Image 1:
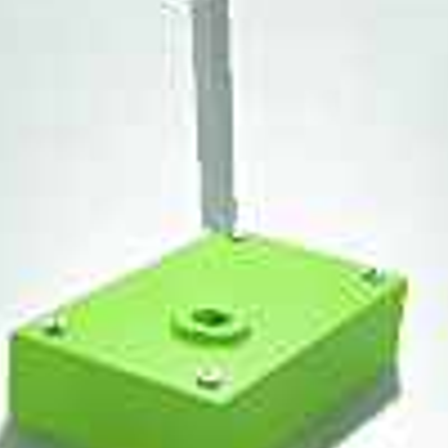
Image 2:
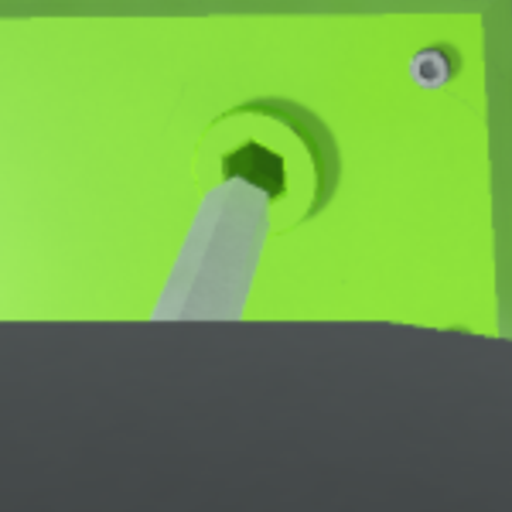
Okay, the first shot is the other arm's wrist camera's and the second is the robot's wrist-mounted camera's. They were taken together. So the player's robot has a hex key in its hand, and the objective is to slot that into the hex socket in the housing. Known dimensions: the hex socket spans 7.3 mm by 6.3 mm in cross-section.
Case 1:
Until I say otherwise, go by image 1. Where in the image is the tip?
(219, 226)

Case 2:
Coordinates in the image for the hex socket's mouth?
(211, 317)

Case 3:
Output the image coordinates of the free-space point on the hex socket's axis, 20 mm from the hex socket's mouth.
(221, 210)

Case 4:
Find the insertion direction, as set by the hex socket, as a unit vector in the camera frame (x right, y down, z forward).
[-0.01, 0.88, 0.47]

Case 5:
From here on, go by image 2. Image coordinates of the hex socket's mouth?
(254, 174)

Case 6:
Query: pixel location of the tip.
(238, 208)

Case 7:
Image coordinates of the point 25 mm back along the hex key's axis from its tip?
(202, 303)

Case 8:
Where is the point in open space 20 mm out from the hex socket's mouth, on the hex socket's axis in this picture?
(186, 235)

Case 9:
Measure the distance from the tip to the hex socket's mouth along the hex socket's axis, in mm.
19.2 mm

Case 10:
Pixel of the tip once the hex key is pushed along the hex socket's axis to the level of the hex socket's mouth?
(299, 152)

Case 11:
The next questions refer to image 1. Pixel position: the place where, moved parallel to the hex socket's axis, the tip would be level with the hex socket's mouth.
(208, 330)

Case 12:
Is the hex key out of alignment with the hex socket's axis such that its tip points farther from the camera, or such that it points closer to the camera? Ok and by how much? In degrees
farther, 11°

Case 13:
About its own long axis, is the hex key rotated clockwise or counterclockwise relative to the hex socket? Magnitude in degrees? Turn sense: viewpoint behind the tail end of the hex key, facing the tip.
clockwise, 3°

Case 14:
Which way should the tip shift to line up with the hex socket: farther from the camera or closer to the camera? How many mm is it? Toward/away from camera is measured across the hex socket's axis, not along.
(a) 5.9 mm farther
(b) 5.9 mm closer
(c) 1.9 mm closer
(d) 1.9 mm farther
a

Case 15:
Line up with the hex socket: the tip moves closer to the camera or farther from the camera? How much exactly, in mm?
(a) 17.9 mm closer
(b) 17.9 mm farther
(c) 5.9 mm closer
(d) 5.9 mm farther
d

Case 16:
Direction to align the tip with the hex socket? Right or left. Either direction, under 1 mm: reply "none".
none
